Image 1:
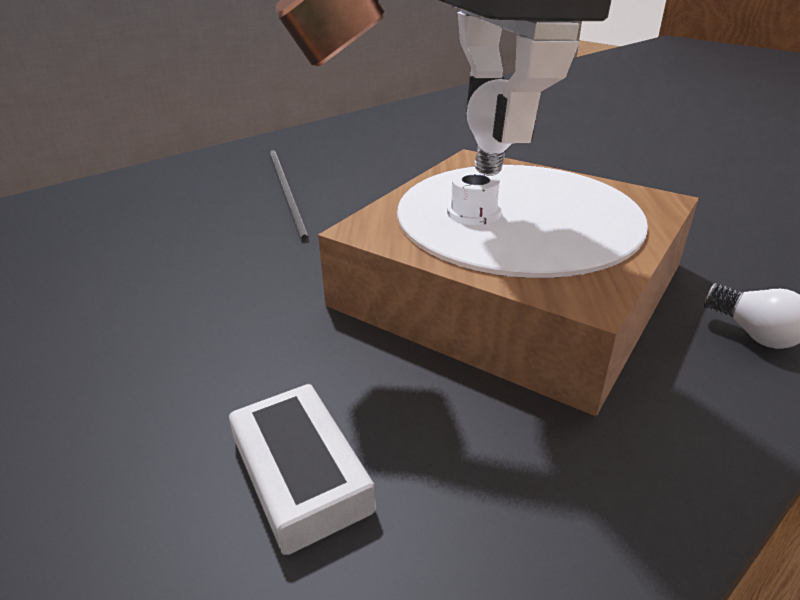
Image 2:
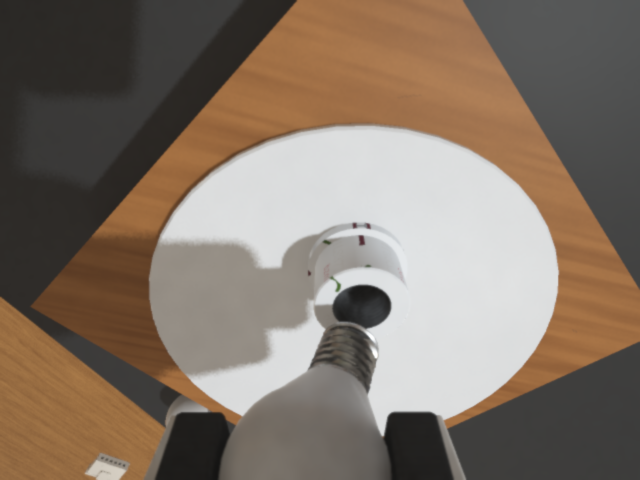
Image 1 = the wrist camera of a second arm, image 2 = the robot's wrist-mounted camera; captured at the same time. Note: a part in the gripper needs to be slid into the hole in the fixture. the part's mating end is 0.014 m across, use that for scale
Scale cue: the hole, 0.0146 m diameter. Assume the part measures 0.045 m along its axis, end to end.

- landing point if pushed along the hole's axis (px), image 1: (487, 180)
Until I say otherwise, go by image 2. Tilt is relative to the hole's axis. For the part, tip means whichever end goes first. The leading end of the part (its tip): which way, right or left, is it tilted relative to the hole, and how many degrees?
Right, 17°
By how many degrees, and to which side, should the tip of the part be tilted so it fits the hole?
17° to the left
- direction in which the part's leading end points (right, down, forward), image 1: [-0.03, 0.63, 0.77]
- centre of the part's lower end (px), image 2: (350, 343)
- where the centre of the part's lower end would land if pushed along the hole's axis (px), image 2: (349, 322)
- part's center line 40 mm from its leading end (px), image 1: (501, 94)
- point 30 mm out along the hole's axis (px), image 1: (479, 119)
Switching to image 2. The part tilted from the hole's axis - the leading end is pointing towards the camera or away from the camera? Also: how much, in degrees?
away, 4°
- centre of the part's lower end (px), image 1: (488, 167)
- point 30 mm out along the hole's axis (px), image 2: (376, 423)
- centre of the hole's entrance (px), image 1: (475, 179)
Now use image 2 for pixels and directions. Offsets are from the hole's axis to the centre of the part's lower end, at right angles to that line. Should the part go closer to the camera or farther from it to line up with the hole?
Closer
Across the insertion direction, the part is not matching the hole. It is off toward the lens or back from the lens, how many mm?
Back from the lens, 4.6 mm.
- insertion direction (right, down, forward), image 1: [0.01, 0.84, 0.55]
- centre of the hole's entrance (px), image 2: (361, 307)
